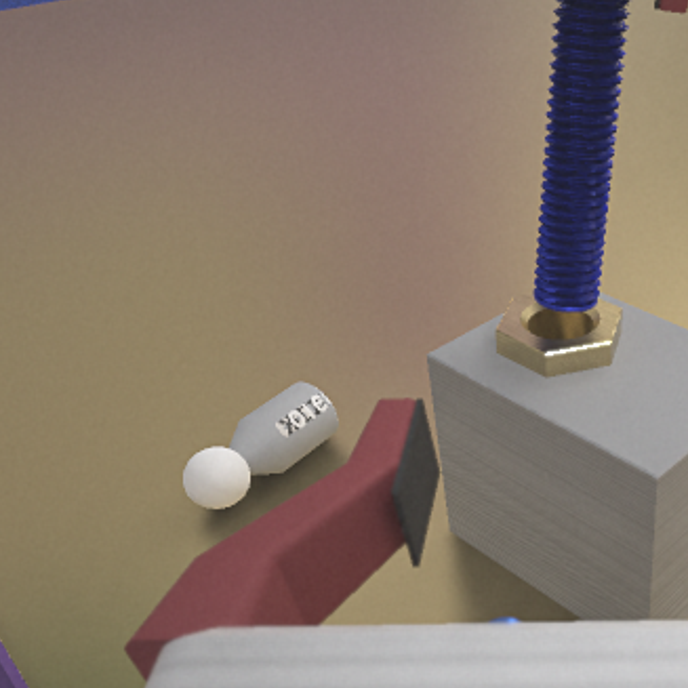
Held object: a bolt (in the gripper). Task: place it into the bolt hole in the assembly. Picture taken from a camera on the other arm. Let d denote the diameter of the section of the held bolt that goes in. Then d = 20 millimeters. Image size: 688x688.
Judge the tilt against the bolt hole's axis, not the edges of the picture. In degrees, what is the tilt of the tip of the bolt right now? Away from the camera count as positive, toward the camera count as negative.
-6.6°
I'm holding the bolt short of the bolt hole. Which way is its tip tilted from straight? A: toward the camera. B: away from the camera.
A
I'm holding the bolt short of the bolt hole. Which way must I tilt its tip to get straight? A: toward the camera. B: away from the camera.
B
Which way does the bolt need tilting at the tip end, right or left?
Right
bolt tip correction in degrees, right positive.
5.9
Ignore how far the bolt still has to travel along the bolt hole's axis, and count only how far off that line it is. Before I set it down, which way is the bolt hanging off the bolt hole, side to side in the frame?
Right
